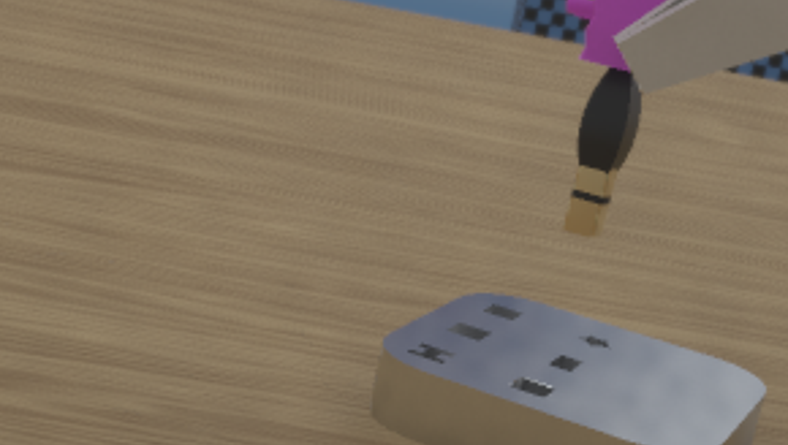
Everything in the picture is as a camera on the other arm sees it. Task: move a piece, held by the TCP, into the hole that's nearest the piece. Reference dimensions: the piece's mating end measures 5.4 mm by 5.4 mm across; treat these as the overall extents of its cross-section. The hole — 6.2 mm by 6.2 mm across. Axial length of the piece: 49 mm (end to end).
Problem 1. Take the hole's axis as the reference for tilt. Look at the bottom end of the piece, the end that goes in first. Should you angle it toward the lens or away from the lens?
away
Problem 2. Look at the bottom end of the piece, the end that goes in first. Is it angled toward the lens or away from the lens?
toward
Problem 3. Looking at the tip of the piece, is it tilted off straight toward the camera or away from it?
Toward
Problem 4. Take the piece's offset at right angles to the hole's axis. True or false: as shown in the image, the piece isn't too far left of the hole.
True
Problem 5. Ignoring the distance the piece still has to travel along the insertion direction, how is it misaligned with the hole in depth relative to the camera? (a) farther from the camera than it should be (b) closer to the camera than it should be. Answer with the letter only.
a
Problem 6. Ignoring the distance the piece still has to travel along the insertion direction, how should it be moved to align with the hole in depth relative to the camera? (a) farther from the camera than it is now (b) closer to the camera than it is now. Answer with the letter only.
b
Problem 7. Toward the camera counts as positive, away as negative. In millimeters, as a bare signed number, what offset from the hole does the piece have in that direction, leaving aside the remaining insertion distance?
-2.4
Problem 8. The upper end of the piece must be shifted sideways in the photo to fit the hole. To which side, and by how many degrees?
Left, 2°
